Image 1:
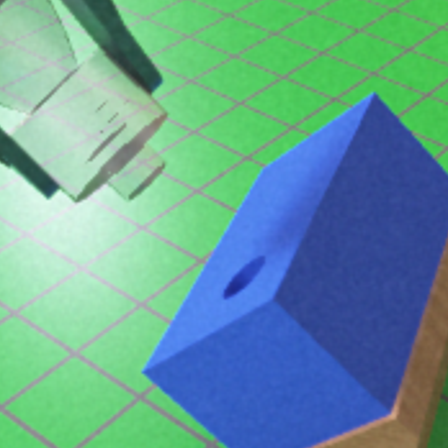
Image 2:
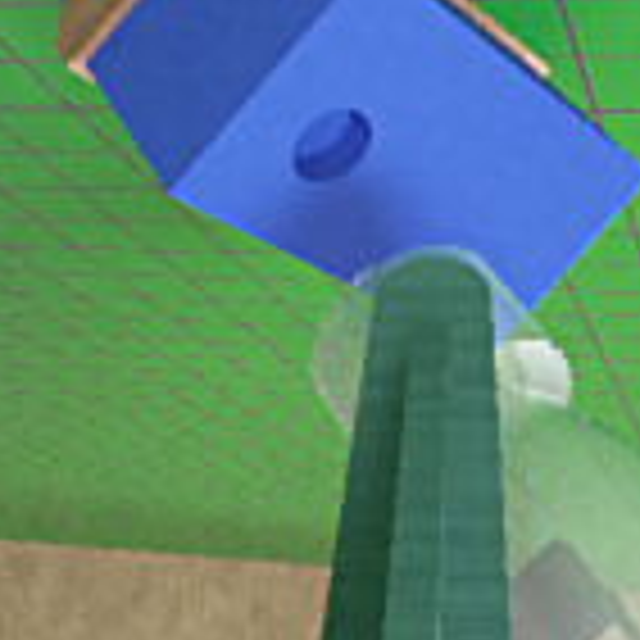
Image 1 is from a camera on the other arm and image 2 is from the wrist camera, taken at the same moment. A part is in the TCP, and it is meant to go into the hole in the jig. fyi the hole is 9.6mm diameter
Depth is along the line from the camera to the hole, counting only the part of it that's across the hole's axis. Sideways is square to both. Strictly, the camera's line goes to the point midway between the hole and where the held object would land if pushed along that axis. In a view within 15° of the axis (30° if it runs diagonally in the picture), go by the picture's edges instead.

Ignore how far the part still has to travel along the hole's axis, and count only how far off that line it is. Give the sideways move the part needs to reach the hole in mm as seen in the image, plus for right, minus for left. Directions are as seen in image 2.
+6 mm
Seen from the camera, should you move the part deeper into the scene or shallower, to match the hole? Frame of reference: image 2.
Deeper
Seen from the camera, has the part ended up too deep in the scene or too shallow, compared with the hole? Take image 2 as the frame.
Too shallow
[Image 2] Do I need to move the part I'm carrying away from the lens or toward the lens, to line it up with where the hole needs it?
I need to move it away from the lens.
